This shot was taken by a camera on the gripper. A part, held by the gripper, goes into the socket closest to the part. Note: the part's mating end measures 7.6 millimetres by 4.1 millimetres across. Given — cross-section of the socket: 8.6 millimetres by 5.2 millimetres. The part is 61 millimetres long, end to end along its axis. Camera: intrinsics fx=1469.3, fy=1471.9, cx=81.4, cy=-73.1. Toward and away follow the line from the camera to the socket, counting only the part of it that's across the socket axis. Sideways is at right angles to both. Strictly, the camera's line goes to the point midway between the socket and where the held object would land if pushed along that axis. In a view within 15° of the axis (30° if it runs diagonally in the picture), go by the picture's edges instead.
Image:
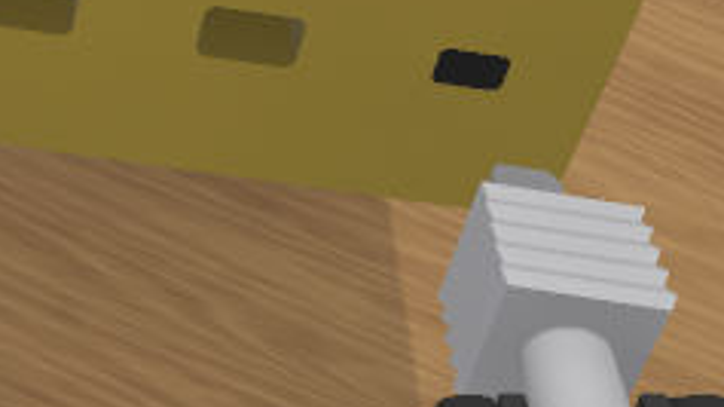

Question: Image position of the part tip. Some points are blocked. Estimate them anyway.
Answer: x=518, y=178
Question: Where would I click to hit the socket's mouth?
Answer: x=470, y=69
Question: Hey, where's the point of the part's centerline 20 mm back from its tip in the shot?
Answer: x=554, y=317
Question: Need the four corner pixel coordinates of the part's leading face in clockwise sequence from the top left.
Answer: x=496, y=163, x=549, y=171, x=540, y=193, x=487, y=184
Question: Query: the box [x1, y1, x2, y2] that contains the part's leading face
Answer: [487, 163, 549, 193]
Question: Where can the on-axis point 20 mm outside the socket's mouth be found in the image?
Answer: x=510, y=186
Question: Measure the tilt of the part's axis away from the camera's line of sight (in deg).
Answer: 42°
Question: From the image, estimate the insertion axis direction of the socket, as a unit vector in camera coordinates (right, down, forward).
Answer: [0.01, -0.54, 0.84]
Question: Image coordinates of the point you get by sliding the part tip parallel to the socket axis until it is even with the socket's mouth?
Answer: x=482, y=74
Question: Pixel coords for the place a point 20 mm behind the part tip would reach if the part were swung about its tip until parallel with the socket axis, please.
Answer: x=567, y=319
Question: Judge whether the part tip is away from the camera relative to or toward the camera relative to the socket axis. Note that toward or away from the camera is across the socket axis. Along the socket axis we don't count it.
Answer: Away
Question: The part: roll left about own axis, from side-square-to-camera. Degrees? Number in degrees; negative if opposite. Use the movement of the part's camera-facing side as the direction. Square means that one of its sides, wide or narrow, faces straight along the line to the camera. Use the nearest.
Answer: -27
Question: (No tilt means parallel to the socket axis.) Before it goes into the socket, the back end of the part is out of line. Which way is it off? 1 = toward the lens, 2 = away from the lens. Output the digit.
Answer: 1
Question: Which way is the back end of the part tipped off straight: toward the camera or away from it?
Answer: The back end is tipped toward the camera.
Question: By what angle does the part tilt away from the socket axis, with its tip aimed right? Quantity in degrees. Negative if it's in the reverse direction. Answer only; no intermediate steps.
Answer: 3
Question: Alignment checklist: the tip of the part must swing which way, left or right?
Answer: left
